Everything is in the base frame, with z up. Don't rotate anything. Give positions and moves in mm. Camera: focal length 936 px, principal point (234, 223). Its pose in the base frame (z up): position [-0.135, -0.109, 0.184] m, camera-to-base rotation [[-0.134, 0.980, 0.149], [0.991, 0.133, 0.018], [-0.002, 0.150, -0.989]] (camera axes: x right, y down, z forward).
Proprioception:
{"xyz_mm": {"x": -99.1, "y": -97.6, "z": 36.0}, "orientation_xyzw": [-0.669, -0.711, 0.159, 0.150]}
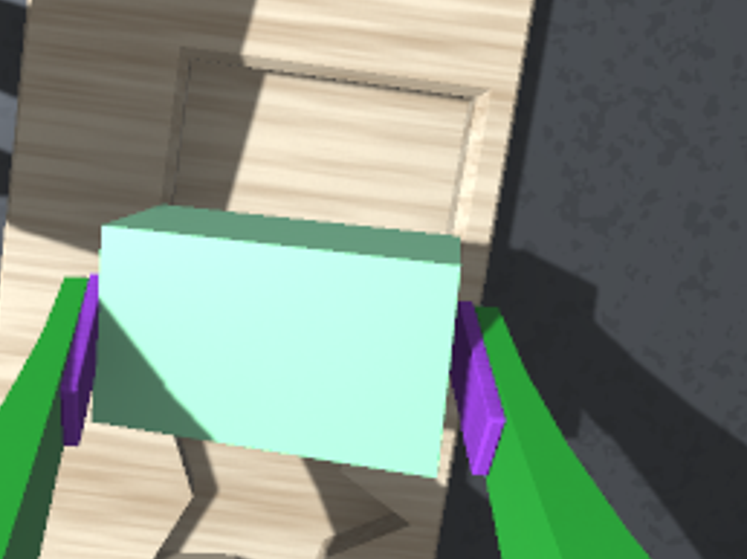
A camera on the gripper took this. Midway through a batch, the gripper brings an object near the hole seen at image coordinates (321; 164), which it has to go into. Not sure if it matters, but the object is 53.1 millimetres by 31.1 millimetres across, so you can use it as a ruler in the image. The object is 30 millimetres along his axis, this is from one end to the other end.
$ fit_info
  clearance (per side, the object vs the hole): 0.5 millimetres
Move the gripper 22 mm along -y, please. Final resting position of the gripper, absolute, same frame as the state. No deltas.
{"x": -99.1, "y": -119.6, "z": 36.0}

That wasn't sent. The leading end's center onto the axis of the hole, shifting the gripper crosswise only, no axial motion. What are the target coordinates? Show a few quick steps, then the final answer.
Now at {"x": -99.1, "y": -97.6, "z": 36.0}
Move by {"x": -24.6, "y": 1.5, "z": 0.0}
x: -99.1 - 24.6 = -123.7
y: -97.6 + 1.5 = -96.1
z: 36.0 + 0.0 = 36.0
So: {"x": -123.7, "y": -96.1, "z": 36.0}
